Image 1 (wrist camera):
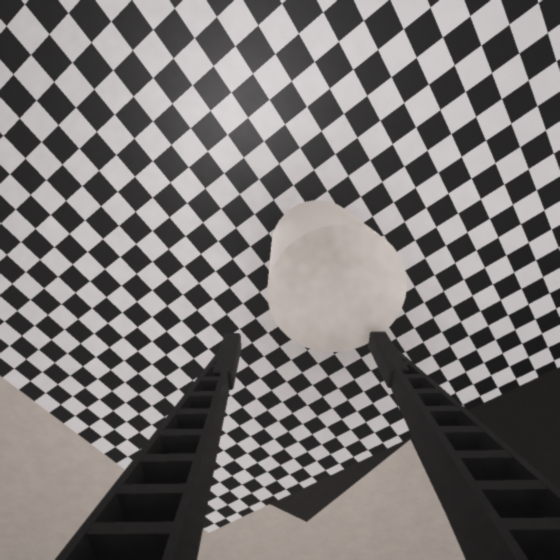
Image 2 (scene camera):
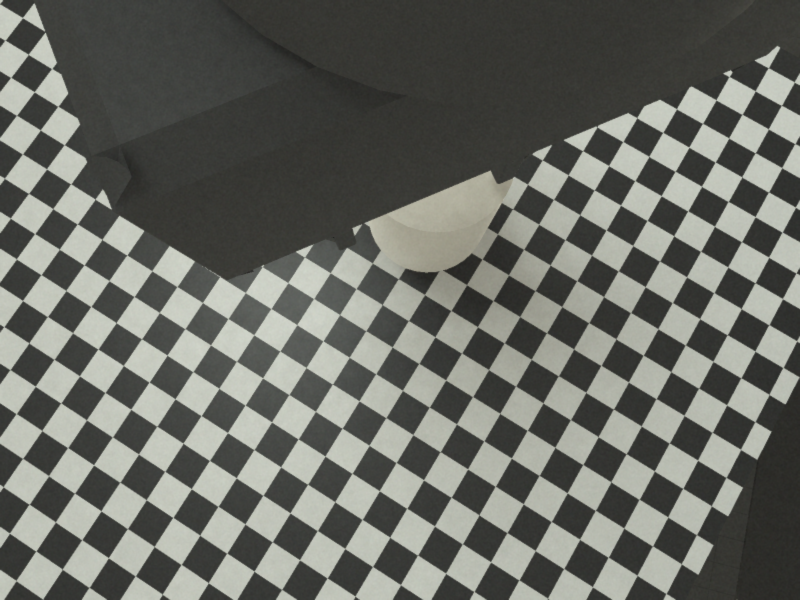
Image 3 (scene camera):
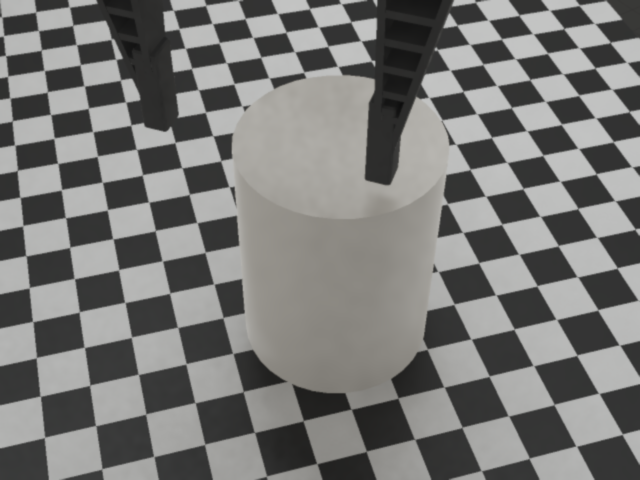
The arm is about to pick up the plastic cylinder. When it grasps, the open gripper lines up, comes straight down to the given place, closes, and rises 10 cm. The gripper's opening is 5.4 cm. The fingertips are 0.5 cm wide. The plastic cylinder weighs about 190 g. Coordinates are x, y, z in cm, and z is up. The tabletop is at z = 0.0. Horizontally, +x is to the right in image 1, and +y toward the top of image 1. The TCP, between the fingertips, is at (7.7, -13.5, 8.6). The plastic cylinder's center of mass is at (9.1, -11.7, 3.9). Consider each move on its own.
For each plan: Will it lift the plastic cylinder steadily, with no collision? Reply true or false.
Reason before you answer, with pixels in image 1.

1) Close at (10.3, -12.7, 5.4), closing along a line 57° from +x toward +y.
Open fingertips: (320, 329) and (385, 249)
Their height above the table: 5.4 cm
Way in: a finger hits the plastic cylinder at (399, 260).
Answer: false

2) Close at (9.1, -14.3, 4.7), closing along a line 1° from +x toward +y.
Open fingertips: (275, 312) and (372, 311)
Their height above the table: 4.7 cm
Way in: clear.
The fingers overlap it by 3.1 cm from their tips.
They meet a corner or a slope.
That's too steep for friction to hold.
Answer: false
